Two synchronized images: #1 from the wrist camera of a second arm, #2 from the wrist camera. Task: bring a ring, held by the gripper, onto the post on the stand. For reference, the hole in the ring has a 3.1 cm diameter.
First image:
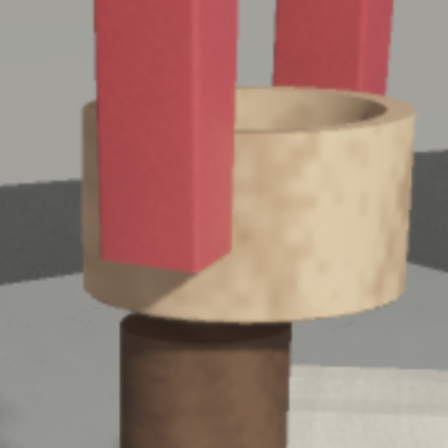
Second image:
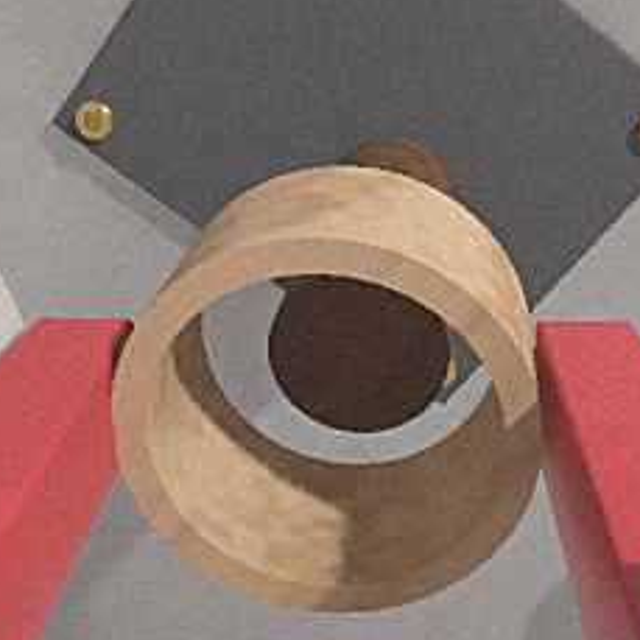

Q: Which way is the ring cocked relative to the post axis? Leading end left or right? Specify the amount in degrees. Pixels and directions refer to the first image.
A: 0°
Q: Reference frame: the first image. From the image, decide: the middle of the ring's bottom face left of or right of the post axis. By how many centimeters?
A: 0.42 cm right
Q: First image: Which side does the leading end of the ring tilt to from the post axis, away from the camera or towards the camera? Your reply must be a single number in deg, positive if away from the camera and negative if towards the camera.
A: 0
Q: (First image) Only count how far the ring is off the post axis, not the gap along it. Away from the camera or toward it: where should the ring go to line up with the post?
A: Away from it
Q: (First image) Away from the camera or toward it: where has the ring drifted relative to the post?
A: Toward it
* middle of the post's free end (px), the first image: [205, 322]
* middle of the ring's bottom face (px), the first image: [243, 286]
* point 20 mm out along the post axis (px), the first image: [209, 145]
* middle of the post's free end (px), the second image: [358, 354]
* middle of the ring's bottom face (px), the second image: [349, 336]
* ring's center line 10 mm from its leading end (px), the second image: [337, 384]
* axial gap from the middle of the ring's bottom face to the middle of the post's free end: 0.46 cm
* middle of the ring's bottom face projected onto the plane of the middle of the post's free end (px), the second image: [354, 317]
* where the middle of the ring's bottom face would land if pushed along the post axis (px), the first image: [241, 325]
